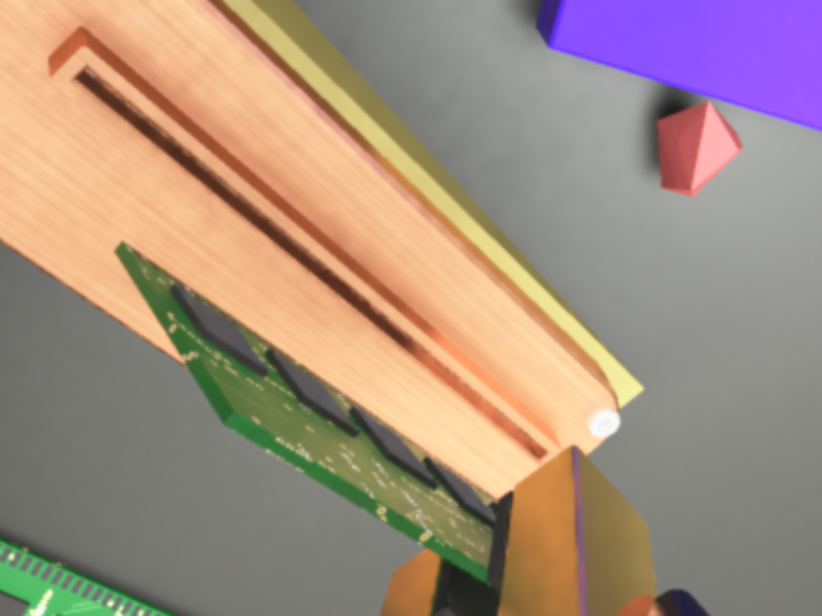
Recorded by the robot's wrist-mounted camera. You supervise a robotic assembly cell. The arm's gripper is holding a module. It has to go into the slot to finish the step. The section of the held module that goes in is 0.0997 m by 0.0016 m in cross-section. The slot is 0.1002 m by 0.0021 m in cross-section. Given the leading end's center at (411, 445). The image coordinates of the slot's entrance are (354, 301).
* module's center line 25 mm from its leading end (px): (488, 538)
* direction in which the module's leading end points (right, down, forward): [-0.50, -0.52, 0.69]
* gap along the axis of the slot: 2.87 cm
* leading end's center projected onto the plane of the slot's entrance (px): (369, 330)
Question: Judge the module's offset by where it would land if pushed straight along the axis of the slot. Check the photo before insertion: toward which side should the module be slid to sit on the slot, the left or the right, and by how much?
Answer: The left, 0.6 mm
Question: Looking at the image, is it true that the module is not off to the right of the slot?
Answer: No
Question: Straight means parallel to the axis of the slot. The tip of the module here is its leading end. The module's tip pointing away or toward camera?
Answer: away
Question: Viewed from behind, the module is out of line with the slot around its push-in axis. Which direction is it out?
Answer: Counterclockwise
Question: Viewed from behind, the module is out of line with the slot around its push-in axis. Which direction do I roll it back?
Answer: Clockwise
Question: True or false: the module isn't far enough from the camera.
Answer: False
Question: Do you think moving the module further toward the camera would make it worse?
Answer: No
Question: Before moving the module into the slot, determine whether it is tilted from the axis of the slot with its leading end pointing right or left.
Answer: left
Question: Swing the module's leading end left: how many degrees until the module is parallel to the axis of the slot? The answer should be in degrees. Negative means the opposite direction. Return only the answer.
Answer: -12
